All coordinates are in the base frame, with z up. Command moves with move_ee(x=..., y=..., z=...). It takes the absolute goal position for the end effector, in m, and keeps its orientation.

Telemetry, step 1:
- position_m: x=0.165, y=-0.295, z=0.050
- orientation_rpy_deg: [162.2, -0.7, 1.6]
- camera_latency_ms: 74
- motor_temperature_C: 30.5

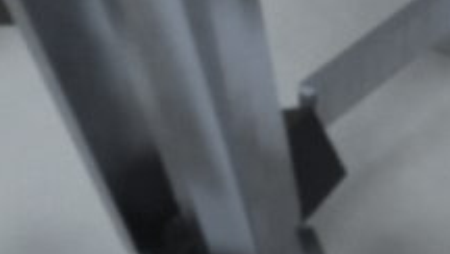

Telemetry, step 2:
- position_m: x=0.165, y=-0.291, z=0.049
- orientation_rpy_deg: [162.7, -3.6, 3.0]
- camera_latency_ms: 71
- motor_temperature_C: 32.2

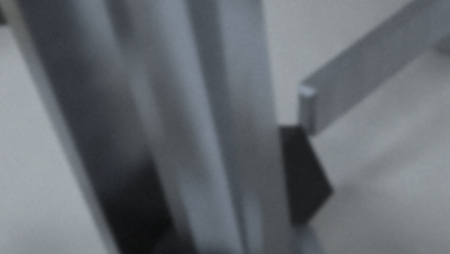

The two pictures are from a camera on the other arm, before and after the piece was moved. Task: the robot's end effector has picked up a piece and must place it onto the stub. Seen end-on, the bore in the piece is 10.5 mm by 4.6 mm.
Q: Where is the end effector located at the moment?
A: x=0.165, y=-0.291, z=0.049
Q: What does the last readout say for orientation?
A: [162.7, -3.6, 3.0]
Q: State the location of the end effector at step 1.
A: x=0.165, y=-0.295, z=0.050
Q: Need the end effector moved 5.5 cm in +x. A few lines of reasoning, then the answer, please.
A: Now at x=0.165, y=-0.291, z=0.049
Move by x=0.055, y=0.000, z=0.000
x: 0.165 + 0.055 = 0.220
y: -0.291 + 0.000 = -0.291
z: 0.049 + 0.000 = 0.049
Answer: move_ee(x=0.220, y=-0.291, z=0.049)
